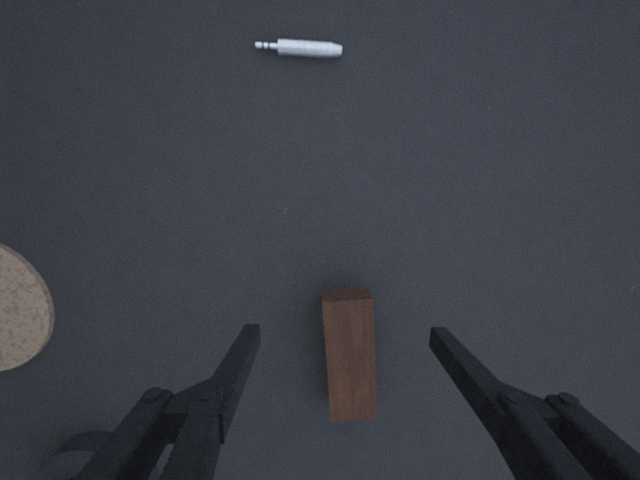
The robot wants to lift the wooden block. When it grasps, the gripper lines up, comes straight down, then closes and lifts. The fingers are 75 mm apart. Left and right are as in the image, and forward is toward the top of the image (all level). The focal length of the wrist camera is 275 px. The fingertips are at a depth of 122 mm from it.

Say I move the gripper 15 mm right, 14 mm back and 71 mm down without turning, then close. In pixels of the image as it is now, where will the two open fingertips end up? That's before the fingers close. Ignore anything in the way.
(303, 299) and (409, 301)

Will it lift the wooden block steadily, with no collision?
Yes
